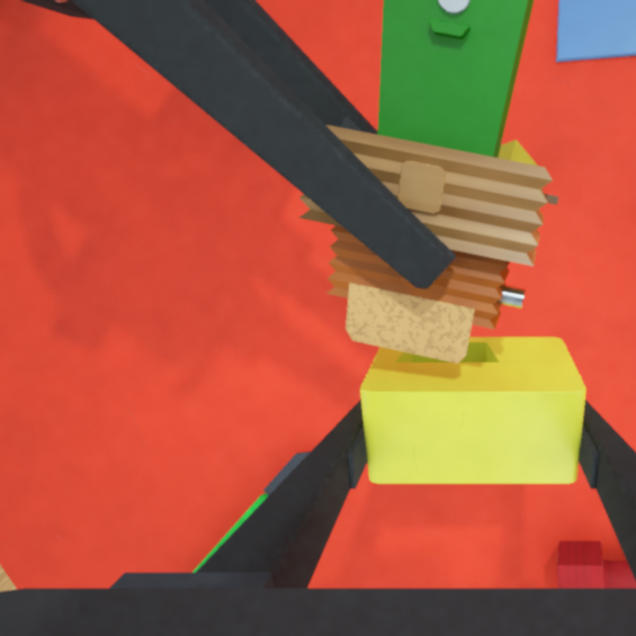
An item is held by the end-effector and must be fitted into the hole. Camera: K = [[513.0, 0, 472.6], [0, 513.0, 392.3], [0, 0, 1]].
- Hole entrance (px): (448, 351)
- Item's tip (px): (412, 343)
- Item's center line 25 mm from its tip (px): (430, 215)
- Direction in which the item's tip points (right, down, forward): [-0.18, 0.90, 0.40]
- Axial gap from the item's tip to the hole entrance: 7.8 mm
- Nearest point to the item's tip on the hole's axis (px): (447, 320)
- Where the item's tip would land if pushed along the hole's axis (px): (414, 378)
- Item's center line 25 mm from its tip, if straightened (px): (406, 213)
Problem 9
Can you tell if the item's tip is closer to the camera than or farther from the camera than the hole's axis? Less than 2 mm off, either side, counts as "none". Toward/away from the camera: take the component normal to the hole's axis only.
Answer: Closer
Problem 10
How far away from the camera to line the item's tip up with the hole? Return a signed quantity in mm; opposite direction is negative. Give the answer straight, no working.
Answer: 15.2
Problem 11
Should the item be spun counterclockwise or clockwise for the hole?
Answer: Counterclockwise
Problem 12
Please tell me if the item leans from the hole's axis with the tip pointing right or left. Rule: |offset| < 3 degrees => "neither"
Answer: Left
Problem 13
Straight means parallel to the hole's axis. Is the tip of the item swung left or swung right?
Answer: It's swung left.
